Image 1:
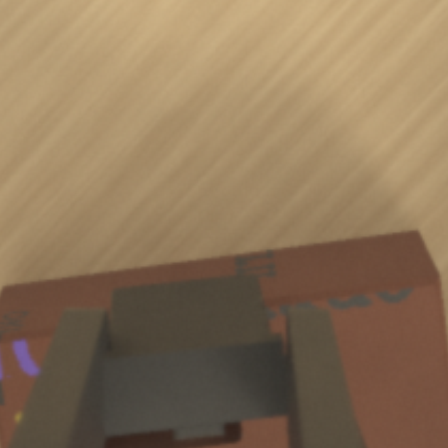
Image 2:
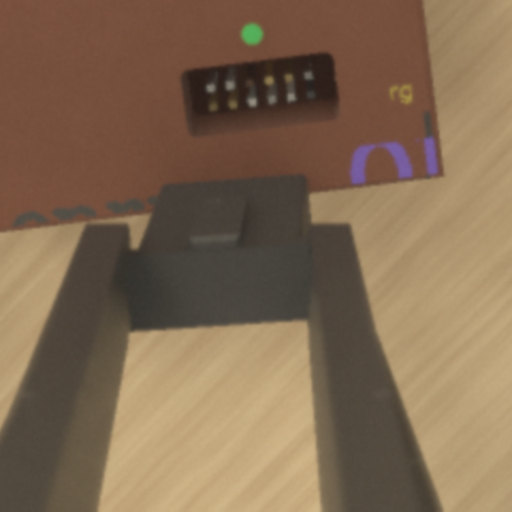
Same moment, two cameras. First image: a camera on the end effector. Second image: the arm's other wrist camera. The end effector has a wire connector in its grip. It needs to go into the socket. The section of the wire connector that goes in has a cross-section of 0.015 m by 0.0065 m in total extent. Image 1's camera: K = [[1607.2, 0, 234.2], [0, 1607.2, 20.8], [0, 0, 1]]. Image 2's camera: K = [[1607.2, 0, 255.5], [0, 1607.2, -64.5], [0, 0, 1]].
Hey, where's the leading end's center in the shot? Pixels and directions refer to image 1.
[187, 310]

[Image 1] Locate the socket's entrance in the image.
[164, 419]

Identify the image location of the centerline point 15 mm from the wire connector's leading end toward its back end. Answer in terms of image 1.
[192, 360]

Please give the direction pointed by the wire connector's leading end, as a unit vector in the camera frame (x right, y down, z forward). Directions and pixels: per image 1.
[-0.06, -0.13, 0.99]

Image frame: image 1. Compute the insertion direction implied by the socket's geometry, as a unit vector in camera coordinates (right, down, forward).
[-0.02, -0.14, 0.99]

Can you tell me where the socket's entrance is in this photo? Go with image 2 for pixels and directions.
[260, 95]

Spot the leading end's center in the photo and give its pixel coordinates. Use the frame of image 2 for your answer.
[236, 208]

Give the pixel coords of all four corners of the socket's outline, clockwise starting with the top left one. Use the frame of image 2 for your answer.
[179, 70], [333, 50], [342, 119], [188, 138]

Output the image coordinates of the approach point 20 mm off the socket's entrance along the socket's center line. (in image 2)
[257, 149]

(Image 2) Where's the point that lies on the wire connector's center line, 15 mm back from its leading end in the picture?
[225, 260]

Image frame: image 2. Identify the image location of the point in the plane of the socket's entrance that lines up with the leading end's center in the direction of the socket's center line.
[236, 207]

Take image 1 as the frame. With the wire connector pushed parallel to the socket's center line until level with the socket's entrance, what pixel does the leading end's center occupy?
[187, 309]

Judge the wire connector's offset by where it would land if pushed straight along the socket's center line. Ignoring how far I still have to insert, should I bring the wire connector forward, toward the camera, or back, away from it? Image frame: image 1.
I should bring it back.

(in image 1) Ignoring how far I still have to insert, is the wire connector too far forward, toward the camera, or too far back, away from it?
It's too far forward.

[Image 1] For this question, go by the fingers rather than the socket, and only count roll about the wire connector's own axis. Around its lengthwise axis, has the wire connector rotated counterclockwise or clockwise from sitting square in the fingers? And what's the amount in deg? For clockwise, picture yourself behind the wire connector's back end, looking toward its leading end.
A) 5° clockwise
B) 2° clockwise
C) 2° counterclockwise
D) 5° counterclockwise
D

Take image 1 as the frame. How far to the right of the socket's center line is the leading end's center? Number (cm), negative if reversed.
+0.17

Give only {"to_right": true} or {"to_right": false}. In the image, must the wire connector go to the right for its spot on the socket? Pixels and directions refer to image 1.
{"to_right": false}

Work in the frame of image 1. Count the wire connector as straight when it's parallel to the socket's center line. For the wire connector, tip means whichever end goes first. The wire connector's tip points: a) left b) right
a

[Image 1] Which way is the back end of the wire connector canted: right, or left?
It's canted right.

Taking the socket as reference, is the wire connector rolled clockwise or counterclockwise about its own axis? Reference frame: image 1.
clockwise
